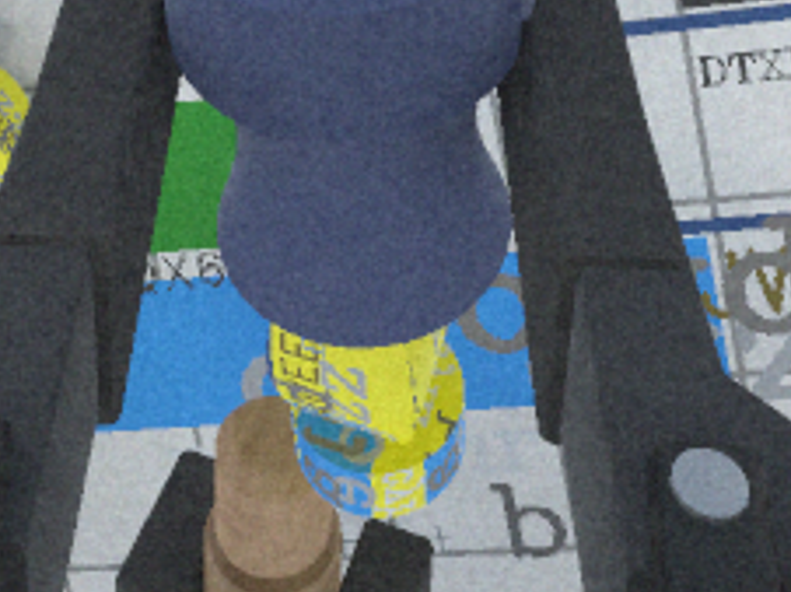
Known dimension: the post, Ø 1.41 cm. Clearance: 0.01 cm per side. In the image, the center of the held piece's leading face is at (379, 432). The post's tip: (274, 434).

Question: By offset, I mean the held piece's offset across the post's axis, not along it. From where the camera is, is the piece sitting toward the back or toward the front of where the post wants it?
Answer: front
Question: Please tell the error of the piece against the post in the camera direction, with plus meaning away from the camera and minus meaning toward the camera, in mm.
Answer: -1.2 mm
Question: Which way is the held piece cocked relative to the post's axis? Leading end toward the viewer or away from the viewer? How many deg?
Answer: away, 5.9°
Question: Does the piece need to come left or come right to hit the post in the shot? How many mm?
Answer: Left, 12.4 mm
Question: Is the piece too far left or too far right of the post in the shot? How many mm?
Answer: Right, 12.4 mm
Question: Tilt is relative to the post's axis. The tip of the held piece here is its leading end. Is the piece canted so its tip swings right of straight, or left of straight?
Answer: Right
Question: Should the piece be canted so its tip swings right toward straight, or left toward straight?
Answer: Left
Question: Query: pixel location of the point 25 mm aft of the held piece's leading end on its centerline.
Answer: (369, 288)
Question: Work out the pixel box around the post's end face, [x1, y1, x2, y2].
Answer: [231, 397, 316, 474]
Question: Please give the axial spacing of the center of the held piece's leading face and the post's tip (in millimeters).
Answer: 2.4 mm
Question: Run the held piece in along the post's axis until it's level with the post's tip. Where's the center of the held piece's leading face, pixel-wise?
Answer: (379, 447)
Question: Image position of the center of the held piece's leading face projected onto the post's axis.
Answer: (274, 419)
